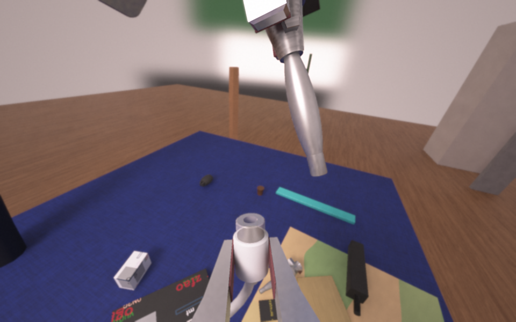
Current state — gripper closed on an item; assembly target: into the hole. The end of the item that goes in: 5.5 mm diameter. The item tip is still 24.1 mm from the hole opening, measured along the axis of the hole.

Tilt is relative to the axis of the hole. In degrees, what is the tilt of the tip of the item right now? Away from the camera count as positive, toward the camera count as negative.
-2°
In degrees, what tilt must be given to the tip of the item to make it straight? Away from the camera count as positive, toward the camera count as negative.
+2°
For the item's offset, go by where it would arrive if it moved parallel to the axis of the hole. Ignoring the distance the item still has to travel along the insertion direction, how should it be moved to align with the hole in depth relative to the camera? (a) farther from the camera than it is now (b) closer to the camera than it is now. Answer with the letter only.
a
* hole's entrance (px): [250, 219]
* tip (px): [319, 173]
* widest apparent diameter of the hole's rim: 14 px
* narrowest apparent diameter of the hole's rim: 7 px
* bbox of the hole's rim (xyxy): [243, 216, 257, 223]
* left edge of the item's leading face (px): [311, 175]
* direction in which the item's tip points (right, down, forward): [0.26, 0.96, 0.11]
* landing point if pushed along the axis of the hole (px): [316, 236]
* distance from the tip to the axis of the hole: 2.8 cm
